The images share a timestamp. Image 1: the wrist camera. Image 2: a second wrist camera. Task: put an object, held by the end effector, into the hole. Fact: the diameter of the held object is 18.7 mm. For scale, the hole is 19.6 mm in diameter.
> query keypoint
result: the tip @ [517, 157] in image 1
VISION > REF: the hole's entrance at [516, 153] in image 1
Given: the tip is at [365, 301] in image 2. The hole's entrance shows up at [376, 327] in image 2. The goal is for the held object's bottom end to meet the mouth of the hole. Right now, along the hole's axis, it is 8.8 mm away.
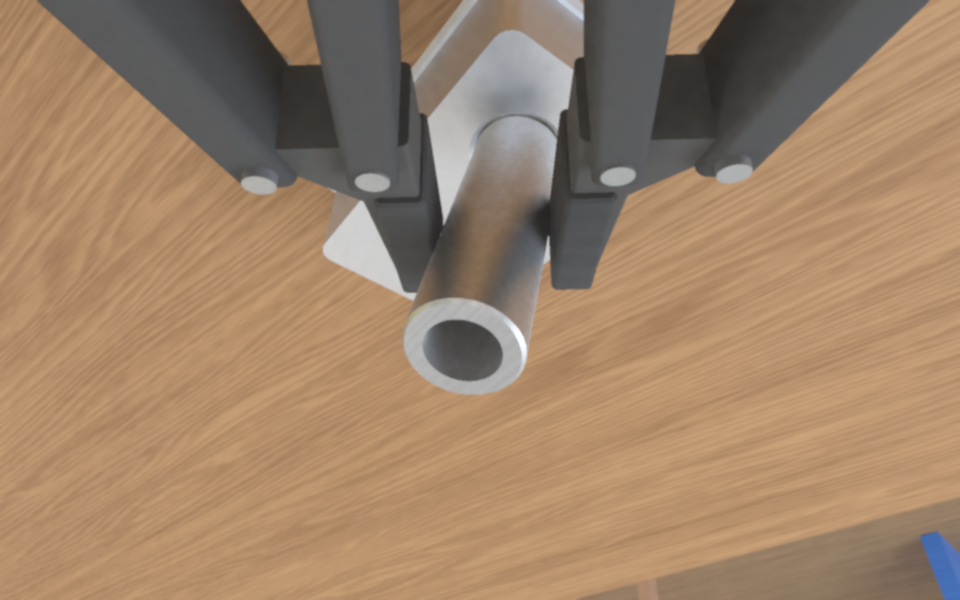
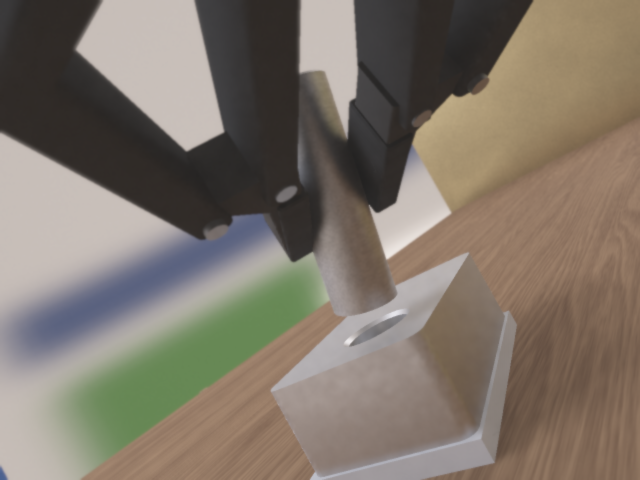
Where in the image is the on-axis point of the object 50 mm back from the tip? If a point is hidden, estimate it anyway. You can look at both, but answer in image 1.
[477, 297]
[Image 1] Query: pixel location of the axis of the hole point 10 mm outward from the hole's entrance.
[517, 181]
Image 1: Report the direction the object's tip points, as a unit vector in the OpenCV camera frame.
[0.17, -0.60, 0.78]
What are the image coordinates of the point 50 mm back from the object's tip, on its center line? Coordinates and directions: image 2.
[307, 130]
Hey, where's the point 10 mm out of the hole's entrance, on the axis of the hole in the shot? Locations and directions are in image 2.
[359, 297]
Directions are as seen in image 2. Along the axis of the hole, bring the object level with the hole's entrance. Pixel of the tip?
[380, 328]
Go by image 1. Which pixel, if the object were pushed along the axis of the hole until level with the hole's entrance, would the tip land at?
[517, 133]
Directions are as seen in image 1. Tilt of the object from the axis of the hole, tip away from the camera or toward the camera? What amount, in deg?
away, 11°
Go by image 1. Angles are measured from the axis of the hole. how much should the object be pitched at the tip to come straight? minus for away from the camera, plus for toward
+11°
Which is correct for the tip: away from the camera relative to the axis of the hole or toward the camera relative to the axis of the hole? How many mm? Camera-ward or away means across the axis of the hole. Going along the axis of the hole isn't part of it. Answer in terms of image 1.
toward, 5.3 mm
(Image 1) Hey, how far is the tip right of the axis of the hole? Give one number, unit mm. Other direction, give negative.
0.3
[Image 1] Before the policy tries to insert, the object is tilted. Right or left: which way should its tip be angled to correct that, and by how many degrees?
Left, 8 degrees
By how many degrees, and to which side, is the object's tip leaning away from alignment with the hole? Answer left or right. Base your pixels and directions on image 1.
8 degrees, right
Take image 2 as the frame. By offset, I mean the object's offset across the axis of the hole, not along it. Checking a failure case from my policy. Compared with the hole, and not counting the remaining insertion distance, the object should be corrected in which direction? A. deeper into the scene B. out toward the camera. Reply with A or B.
A
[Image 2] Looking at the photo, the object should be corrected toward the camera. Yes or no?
No
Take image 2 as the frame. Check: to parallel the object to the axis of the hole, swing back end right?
no
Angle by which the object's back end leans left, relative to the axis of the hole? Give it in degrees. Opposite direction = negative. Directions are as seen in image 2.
-10
